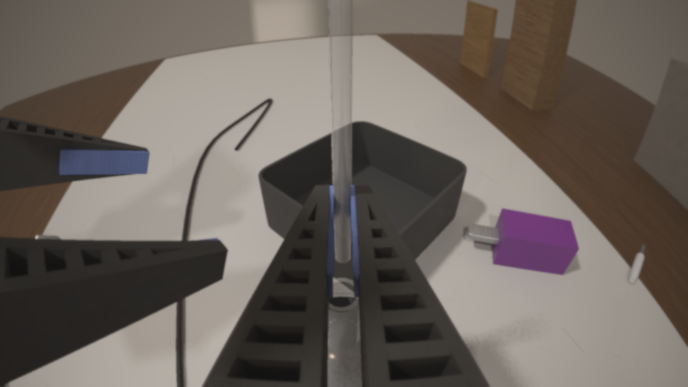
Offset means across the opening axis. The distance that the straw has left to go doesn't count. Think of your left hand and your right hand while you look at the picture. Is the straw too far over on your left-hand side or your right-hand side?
It's too far over on the right-hand side.
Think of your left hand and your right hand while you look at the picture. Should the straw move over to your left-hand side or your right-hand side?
It should move over to the left-hand side.
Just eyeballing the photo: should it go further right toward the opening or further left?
It should go further left.
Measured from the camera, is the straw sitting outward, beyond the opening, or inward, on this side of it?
Inward
